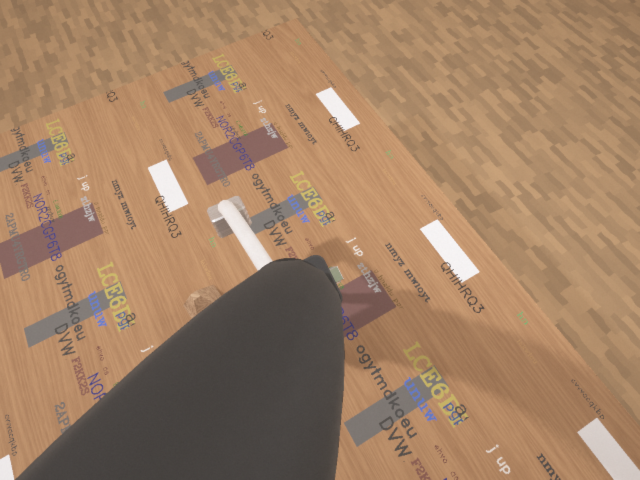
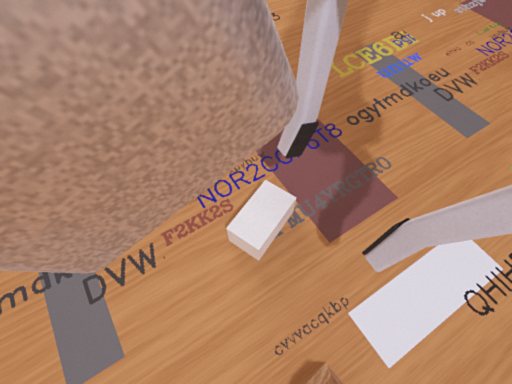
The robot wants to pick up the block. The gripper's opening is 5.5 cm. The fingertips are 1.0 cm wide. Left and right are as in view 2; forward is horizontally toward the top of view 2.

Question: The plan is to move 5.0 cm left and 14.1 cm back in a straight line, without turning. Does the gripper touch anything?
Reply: Yes.
